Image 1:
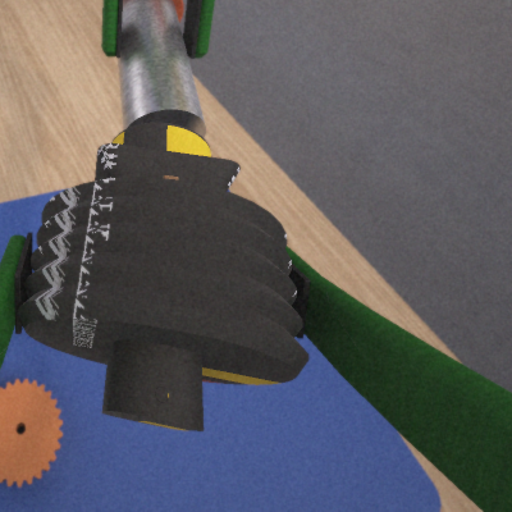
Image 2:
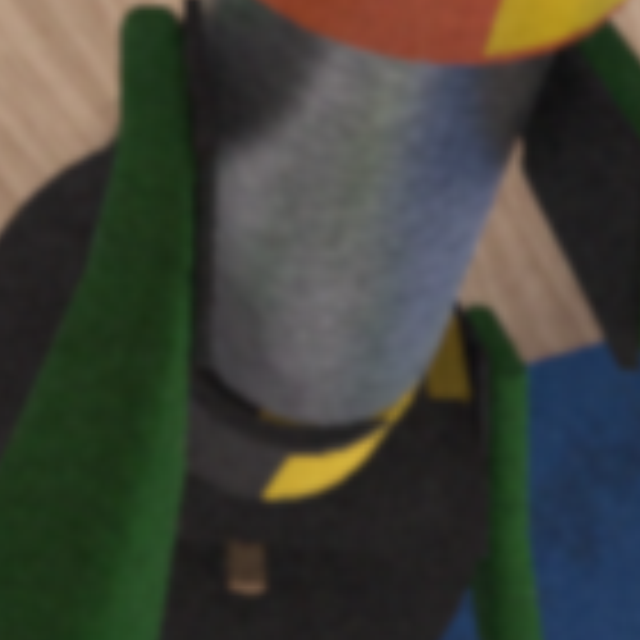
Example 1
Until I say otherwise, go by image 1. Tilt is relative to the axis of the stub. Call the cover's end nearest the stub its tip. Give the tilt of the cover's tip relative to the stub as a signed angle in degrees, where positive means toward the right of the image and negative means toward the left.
+9°

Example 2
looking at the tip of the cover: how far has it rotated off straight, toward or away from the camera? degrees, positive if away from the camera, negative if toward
+3°

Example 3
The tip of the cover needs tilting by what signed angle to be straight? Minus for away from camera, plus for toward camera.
+3°

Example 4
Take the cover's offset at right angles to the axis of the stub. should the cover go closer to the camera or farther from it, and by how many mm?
closer to the camera, 1.2 mm

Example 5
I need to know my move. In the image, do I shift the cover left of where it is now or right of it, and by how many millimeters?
Right of it, 2.3 mm
